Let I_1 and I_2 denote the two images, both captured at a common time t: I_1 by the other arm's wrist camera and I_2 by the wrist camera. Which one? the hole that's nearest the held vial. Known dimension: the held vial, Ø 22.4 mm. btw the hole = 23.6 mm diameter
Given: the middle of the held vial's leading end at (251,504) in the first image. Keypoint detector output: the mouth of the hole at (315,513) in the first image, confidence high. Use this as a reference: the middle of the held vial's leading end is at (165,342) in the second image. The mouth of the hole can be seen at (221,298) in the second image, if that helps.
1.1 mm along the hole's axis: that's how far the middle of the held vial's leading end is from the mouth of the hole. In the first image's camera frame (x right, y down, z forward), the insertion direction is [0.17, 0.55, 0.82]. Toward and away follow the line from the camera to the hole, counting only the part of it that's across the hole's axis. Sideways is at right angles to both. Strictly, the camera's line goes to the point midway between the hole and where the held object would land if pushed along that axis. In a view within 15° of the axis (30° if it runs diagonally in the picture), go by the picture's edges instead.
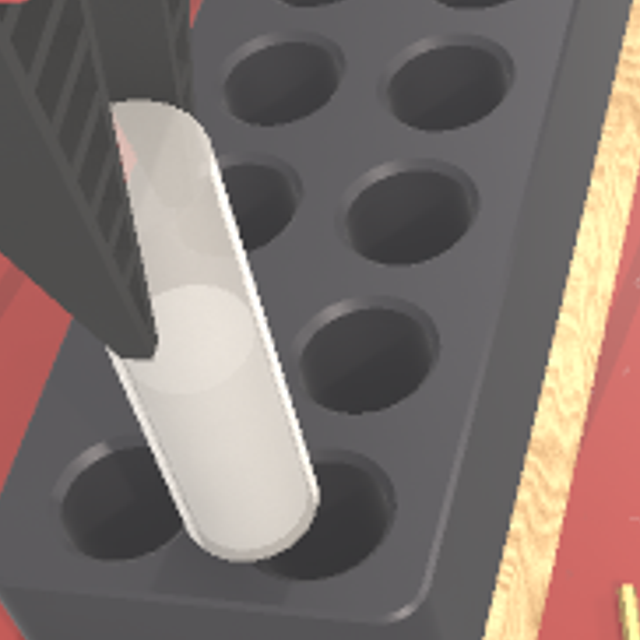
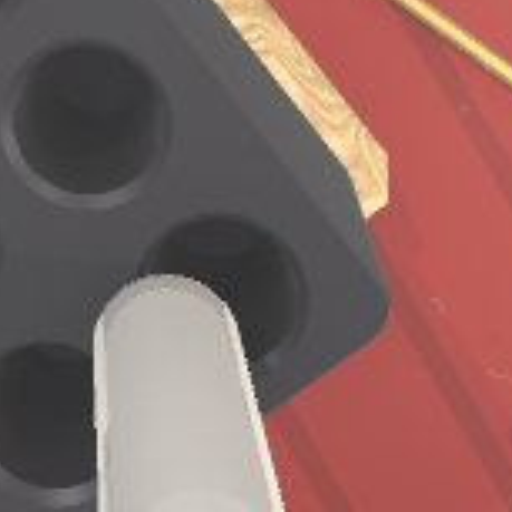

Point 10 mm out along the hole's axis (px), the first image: (301,477)
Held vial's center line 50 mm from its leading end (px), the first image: (182,322)
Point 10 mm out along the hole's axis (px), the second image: (223,334)
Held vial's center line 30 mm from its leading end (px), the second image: (185,475)
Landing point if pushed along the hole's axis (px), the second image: (165,338)
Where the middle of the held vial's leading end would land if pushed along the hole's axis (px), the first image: (253,508)

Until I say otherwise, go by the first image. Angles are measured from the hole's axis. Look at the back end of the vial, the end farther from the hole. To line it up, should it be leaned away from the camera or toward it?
Away

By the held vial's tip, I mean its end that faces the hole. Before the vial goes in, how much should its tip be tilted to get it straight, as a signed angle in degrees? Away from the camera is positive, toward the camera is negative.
-6°

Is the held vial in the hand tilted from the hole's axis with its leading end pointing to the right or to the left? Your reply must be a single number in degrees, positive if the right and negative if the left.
-1

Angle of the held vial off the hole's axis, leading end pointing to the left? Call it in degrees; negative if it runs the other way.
+1

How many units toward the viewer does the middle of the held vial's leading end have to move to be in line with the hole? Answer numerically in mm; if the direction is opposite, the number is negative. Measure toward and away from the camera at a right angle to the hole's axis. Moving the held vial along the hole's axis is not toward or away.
+5.8

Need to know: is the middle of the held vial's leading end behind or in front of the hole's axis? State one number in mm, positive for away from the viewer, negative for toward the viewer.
+5.8

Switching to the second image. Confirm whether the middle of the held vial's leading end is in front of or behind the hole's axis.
Behind

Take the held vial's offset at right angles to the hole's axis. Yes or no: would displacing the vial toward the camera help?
Yes
